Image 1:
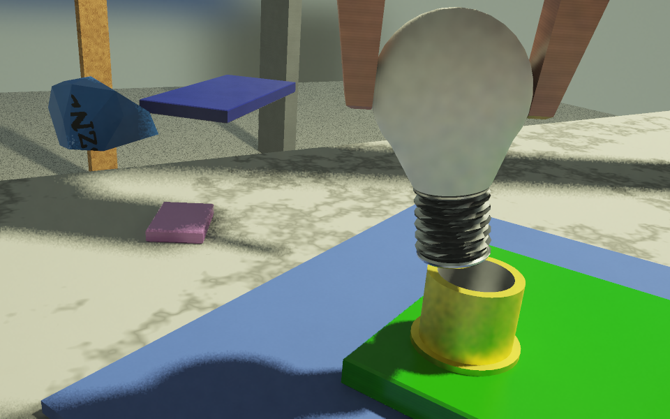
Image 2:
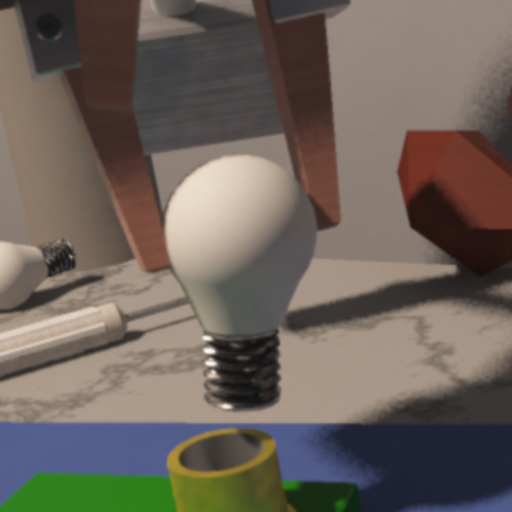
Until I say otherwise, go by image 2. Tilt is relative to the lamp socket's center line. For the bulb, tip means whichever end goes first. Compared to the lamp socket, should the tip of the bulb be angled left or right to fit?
Right.
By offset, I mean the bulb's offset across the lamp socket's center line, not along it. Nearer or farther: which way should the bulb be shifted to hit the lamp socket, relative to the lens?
Nearer
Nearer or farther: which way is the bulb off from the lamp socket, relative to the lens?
Farther
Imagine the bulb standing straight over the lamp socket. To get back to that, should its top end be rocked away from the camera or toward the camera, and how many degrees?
Toward the camera, 2 degrees.
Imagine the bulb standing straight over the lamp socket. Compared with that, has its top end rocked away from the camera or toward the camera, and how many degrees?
Away from the camera, 2 degrees.
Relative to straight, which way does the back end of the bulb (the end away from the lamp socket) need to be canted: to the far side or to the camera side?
Camera side
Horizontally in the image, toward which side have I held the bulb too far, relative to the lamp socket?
The right.
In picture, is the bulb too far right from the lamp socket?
Yes
